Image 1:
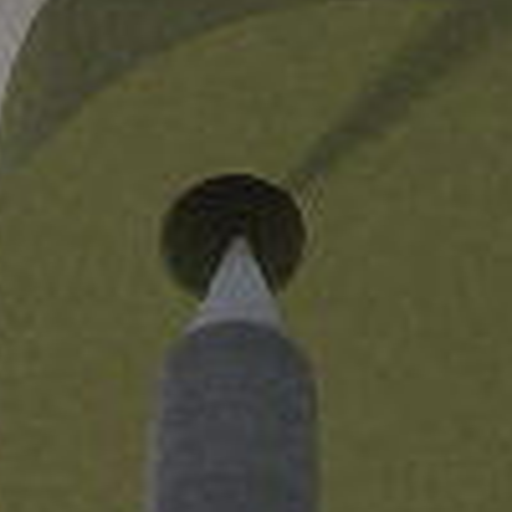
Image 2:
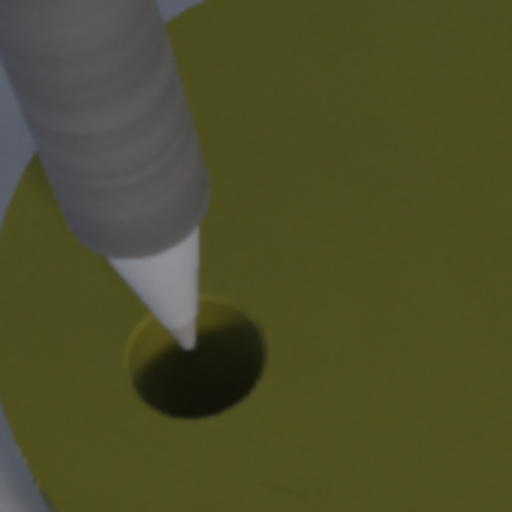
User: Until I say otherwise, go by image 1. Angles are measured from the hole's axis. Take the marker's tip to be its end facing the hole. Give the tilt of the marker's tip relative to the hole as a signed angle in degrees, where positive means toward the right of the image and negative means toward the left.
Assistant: +2°

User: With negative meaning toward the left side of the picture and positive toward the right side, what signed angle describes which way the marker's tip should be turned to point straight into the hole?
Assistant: -2°

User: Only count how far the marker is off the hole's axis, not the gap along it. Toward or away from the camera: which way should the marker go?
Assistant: Away from the camera

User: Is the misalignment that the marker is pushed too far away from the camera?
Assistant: No
